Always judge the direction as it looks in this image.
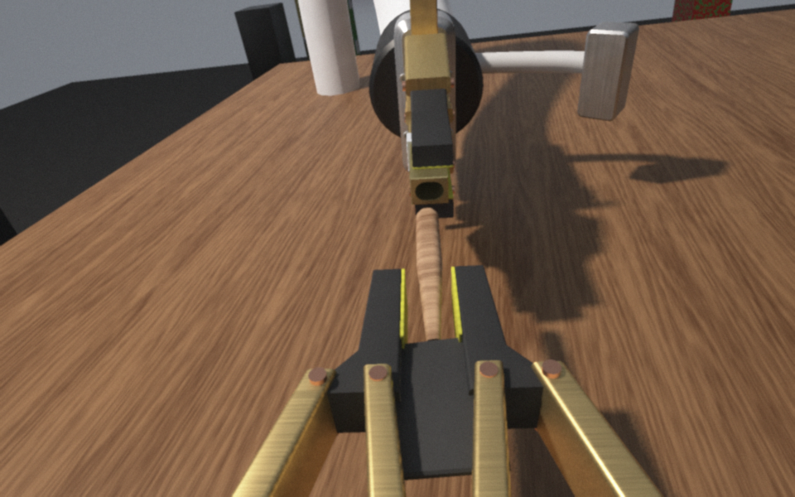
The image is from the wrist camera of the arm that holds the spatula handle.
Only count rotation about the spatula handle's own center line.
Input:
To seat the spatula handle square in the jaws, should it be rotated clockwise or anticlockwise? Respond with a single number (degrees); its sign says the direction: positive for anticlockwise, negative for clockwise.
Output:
-6
